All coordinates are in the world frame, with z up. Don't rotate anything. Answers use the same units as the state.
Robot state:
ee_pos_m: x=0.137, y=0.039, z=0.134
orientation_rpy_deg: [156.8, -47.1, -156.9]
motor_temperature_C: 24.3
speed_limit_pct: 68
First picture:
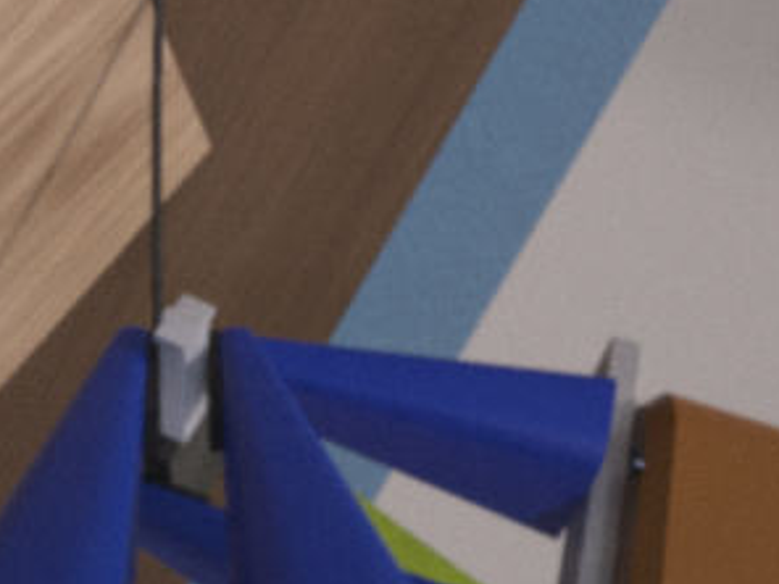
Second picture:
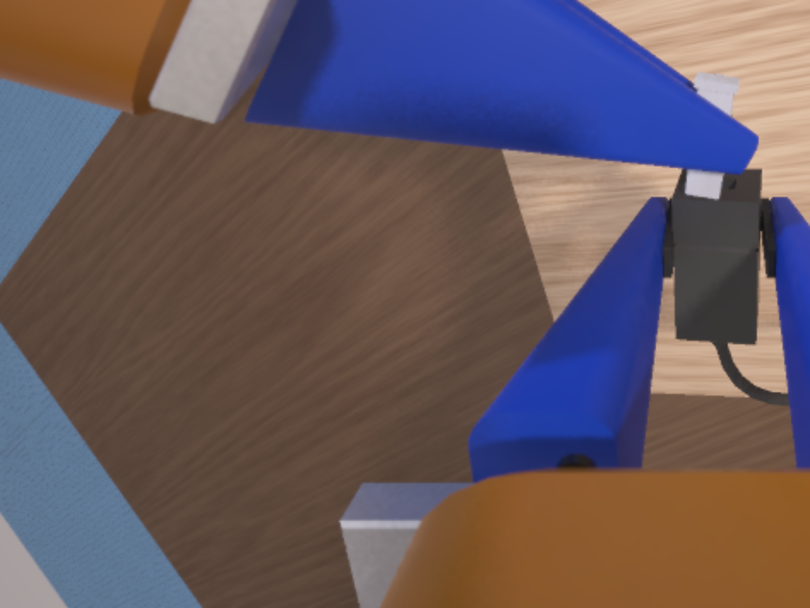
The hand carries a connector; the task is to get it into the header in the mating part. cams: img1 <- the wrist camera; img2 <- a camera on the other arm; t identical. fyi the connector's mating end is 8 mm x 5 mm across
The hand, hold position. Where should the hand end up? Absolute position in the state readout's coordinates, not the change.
x=0.137, y=0.039, z=0.134
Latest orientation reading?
[156.8, -47.1, -156.9]
